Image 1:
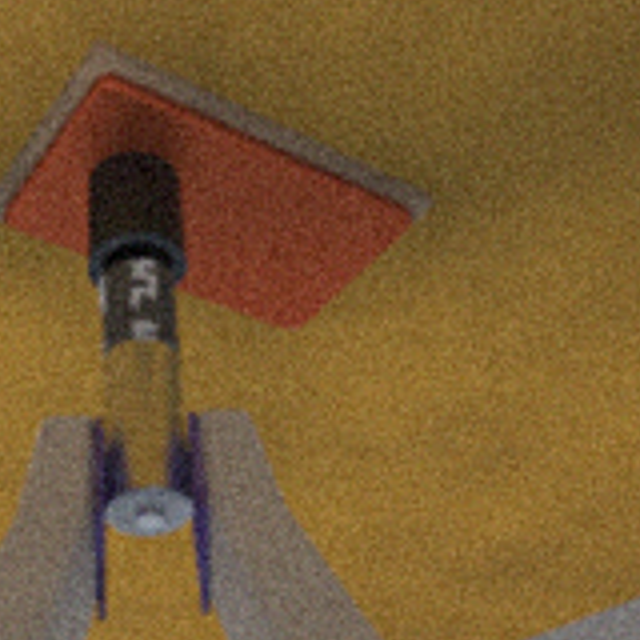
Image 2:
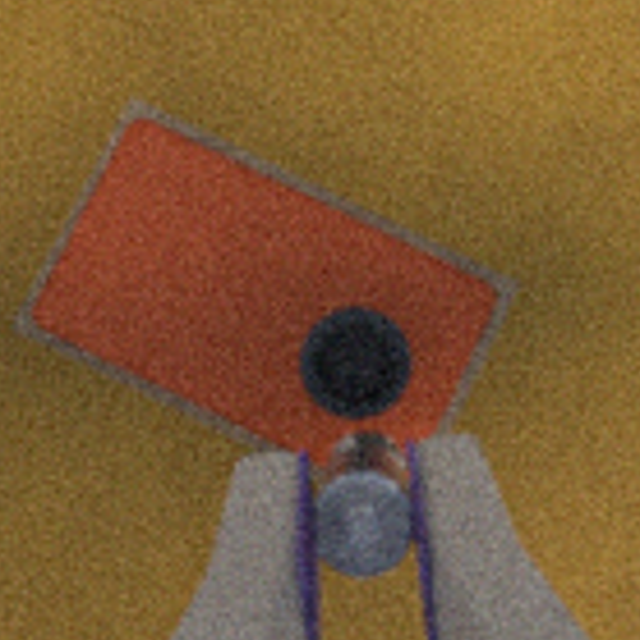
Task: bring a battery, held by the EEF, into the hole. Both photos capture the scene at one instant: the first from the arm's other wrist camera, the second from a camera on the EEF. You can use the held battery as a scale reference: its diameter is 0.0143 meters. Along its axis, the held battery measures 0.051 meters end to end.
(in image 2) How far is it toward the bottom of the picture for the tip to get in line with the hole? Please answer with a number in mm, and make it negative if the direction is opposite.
-19

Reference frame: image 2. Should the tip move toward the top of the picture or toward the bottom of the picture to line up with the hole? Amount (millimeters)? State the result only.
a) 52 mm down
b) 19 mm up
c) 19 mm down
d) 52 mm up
b

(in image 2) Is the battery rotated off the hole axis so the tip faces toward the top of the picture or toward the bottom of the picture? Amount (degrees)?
Up, 2.1 deg

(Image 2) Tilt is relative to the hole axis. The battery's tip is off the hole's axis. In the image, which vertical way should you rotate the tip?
Down
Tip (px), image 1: [137, 283]
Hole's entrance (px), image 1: [137, 268]
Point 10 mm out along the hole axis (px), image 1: [139, 302]
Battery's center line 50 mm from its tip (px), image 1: [149, 513]
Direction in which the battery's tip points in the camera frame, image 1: [-0.06, -0.67, 0.74]
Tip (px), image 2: [366, 471]
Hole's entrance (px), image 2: [355, 363]
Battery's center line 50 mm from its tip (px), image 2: [362, 525]
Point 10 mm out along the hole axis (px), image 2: [354, 364]
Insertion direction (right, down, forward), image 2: [0.00, 0.11, 0.99]
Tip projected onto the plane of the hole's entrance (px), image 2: [367, 459]
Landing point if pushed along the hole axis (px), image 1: [134, 207]
